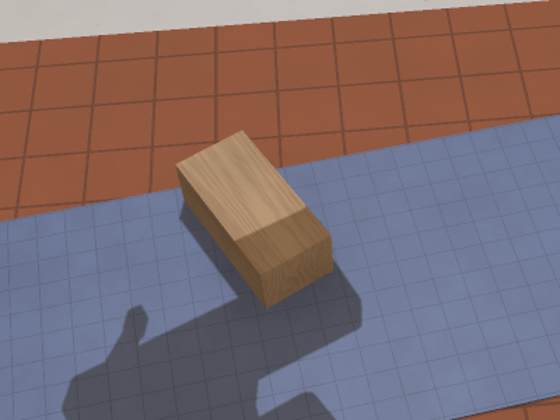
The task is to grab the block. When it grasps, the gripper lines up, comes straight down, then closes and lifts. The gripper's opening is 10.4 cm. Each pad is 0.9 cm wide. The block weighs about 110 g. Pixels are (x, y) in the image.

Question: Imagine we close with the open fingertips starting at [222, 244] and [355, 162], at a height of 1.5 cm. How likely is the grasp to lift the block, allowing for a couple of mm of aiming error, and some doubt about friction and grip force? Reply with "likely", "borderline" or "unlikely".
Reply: borderline
